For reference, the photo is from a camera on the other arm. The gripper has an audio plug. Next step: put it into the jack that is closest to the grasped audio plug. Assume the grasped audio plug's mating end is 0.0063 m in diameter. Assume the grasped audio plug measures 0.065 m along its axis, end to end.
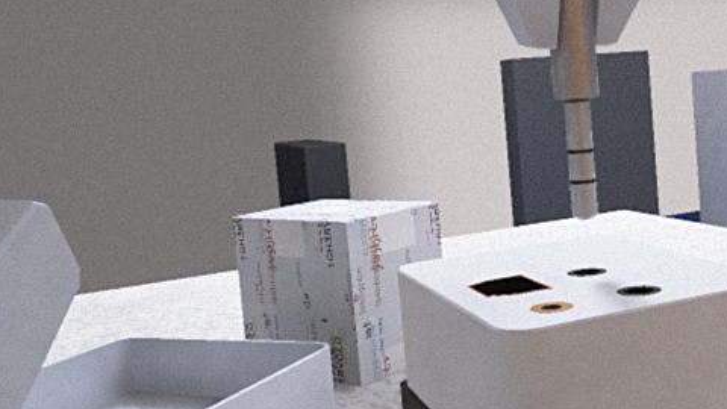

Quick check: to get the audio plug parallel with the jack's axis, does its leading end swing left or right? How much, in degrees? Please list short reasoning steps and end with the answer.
Leading end at (585, 218)
50 mm back along its center line: (570, 17)
If it were straight, that would be at (570, 17)
The difference has a component of 0.1 px left
At about 4.08 px/mm, that's 0.1 / 4.08 = 0.0 mm
Its top leans asin(0.0 / 50) = 0° that way
Answer: 0°

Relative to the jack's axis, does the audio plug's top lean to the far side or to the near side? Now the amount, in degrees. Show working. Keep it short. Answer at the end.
If it were straight, the audio plug would be seen about 81° from end-on
It's seen about 82° from end-on
Its top leans 82 - 81 = 1° to the far side, so its leading end points to the near side
Answer: far side, 1°
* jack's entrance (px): (586, 272)
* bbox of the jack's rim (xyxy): [573, 269, 600, 275]
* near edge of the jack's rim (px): (587, 275)
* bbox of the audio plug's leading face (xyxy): [576, 217, 594, 220]
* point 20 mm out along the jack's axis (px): (580, 192)
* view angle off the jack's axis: 78°
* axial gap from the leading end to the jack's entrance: 13.2 mm
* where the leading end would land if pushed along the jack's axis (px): (589, 270)
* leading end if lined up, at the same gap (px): (582, 219)
